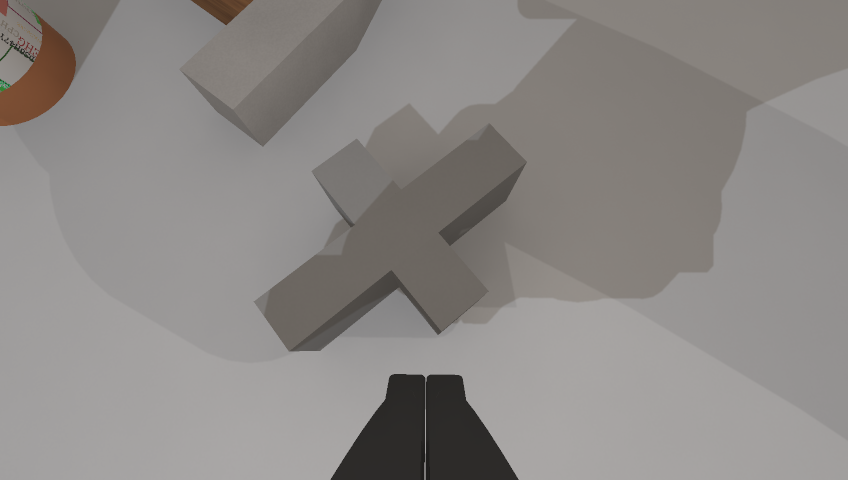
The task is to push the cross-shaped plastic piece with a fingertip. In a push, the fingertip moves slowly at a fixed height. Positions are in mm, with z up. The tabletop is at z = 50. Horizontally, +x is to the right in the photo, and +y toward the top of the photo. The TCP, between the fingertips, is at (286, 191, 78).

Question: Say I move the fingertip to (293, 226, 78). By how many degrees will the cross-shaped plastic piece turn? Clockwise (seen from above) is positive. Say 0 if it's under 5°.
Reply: -27

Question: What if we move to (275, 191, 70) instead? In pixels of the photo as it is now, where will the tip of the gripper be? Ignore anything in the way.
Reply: (385, 390)

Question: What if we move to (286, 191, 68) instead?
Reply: (425, 389)
